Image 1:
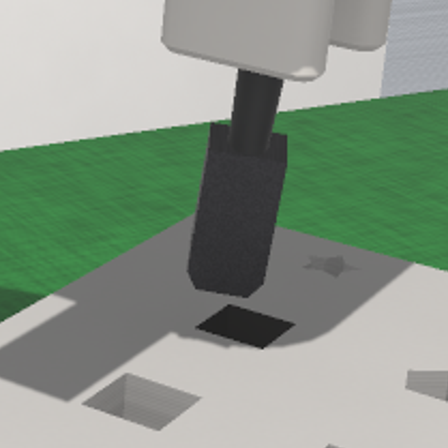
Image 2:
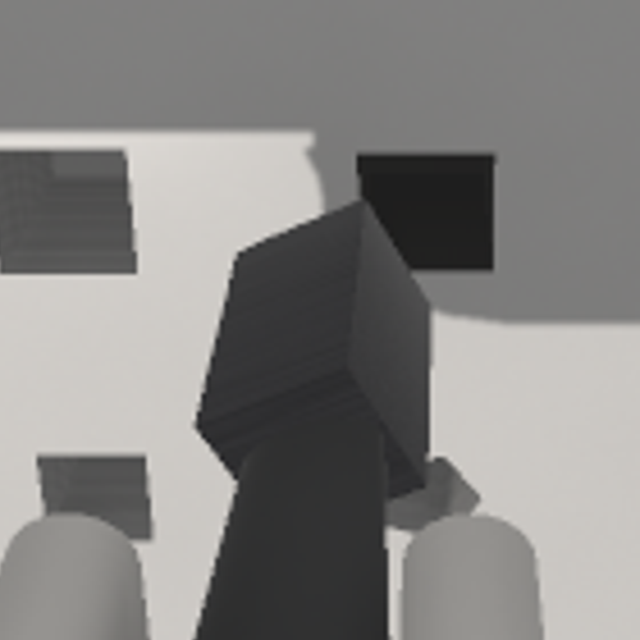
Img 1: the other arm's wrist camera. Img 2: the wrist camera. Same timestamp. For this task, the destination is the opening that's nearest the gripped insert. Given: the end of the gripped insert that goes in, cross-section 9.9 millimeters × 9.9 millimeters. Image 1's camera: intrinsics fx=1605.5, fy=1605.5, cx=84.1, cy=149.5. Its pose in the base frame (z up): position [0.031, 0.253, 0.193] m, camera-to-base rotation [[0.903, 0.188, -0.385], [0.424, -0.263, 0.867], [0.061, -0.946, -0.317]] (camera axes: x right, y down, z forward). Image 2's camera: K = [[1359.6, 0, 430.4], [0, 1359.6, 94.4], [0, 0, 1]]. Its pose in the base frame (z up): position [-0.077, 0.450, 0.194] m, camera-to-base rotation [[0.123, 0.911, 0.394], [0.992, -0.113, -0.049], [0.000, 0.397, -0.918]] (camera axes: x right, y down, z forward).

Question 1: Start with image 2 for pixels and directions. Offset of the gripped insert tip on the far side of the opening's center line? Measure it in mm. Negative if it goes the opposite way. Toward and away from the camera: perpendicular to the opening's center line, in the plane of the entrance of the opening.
-0.7
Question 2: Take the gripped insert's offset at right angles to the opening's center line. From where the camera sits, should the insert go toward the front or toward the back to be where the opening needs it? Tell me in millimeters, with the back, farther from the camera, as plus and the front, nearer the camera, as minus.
+0.7 mm
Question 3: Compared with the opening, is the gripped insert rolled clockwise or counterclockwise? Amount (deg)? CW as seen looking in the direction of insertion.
27 degrees counterclockwise
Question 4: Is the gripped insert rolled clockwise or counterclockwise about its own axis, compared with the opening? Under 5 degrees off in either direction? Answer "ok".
counterclockwise
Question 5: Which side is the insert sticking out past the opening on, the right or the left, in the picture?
left
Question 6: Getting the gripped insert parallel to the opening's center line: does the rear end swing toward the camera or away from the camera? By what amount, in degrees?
6 degrees toward
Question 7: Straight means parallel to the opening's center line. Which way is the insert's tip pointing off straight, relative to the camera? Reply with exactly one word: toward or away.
toward
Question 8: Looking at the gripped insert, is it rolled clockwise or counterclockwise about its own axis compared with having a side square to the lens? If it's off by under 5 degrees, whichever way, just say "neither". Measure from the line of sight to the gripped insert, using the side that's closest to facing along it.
counterclockwise
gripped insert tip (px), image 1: (222, 282)
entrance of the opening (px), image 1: (245, 325)
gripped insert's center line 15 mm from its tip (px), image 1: (241, 177)
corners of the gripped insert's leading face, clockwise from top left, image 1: (197, 266), (248, 275), (247, 298), (195, 289)
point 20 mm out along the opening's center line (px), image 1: (259, 186)
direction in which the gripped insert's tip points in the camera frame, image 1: [-0.13, 0.92, 0.38]
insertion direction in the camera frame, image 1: [-0.06, 0.95, 0.32]
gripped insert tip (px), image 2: (338, 253)
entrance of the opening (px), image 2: (426, 213)
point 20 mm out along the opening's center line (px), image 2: (425, 366)
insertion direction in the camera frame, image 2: [0.00, -0.40, 0.92]
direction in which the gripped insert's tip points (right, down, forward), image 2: [0.02, -0.48, 0.88]
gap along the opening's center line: 8.1 mm
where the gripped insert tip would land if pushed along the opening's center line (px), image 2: (345, 199)
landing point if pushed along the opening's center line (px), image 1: (216, 338)
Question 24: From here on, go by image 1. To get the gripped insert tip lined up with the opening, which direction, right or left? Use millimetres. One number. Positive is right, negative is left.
+3.6
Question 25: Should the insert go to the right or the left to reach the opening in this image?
The right
